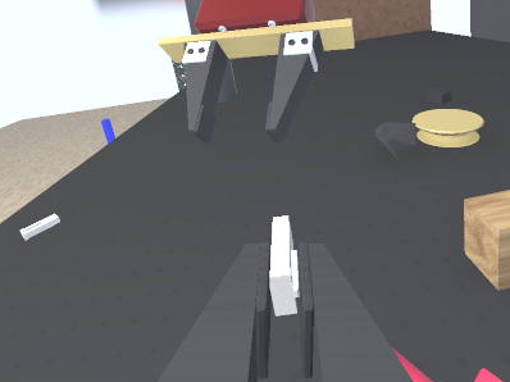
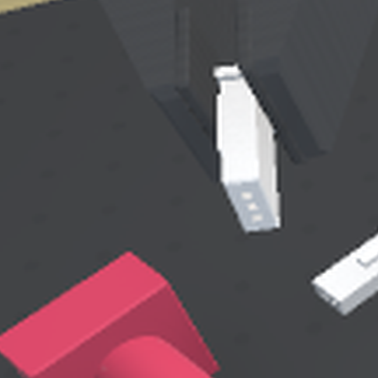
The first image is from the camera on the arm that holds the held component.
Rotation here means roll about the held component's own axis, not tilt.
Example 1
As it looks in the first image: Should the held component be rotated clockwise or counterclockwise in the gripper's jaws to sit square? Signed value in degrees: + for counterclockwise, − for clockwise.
-8.7
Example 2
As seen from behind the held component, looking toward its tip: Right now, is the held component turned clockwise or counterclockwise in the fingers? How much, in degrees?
Counterclockwise, 8.7 degrees
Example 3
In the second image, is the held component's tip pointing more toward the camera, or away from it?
Toward
